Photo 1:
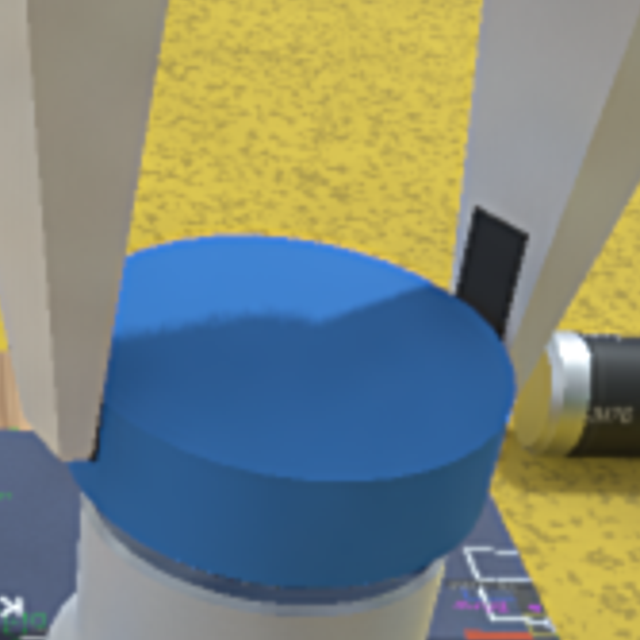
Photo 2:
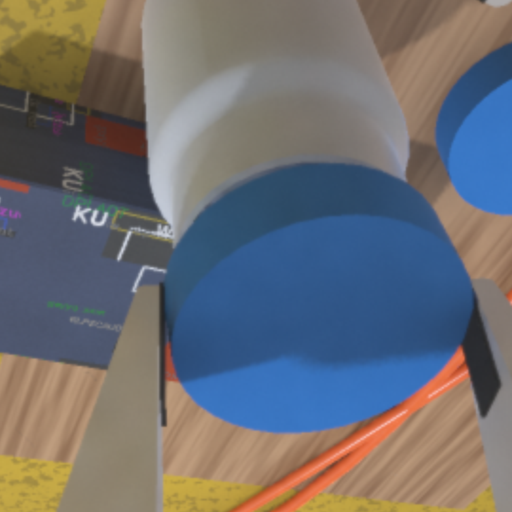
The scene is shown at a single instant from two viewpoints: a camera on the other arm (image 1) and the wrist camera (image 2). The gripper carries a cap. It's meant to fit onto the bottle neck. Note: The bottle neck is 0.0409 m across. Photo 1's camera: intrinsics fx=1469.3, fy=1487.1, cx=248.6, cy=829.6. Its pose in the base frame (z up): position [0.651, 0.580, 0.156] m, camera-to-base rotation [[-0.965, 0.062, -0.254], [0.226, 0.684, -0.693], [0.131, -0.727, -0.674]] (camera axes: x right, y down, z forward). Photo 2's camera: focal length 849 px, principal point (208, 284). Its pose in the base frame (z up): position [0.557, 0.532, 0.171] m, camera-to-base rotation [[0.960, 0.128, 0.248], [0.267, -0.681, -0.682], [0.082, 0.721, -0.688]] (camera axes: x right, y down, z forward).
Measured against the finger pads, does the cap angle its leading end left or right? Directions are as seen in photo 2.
Left
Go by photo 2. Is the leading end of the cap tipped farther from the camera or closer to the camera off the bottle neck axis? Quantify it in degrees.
Farther, 3.3°
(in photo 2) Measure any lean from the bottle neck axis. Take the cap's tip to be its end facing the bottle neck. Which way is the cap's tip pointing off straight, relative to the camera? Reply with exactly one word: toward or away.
away
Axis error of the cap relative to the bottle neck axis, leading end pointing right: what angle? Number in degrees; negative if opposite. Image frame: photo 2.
-3.7
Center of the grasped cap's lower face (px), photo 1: (277, 453)
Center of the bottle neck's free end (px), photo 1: (269, 501)
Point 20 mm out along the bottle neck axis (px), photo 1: (297, 325)
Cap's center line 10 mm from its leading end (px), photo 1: (290, 368)
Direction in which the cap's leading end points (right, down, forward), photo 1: [-0.12, 0.67, 0.74]
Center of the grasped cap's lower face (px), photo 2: (305, 281)
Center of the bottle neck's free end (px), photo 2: (298, 256)
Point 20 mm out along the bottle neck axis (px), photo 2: (319, 349)
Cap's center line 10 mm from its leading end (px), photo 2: (319, 325)
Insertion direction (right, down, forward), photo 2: [-0.08, -0.72, 0.69]
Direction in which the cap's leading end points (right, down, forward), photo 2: [-0.13, -0.67, 0.73]
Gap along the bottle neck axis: 6.0 mm
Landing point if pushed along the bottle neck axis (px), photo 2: (299, 255)
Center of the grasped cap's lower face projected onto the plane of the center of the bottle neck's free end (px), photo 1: (269, 502)
